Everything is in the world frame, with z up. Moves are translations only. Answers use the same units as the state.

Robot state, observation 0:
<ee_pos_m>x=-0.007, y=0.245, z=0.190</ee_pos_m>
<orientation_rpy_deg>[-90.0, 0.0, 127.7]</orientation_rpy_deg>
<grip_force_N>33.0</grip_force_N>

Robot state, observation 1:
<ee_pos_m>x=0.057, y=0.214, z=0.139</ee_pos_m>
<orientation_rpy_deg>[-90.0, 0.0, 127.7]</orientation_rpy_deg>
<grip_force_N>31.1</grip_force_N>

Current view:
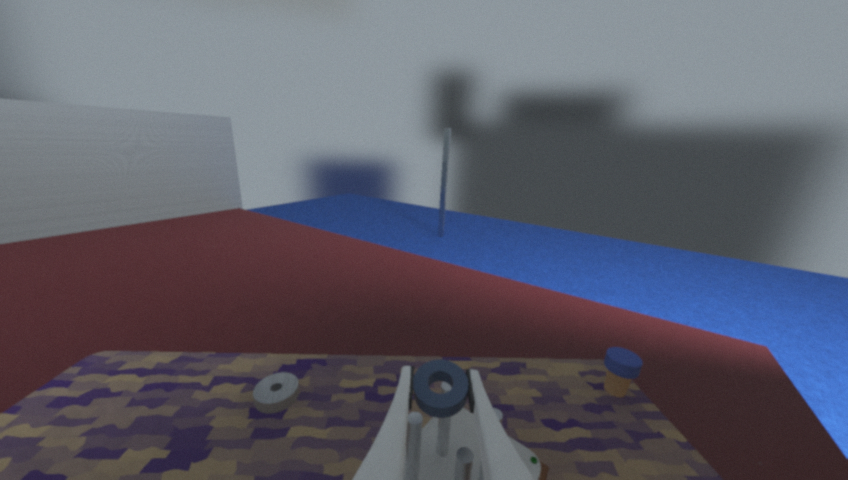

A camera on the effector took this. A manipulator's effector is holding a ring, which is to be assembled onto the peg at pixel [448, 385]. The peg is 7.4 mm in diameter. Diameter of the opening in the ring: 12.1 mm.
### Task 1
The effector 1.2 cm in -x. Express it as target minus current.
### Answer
x=-0.012, y=0.000, z=0.000

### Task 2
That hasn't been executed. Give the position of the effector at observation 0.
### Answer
x=-0.007, y=0.245, z=0.190

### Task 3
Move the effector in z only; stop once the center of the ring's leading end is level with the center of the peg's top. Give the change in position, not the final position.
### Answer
x=0.000, y=0.000, z=-0.013
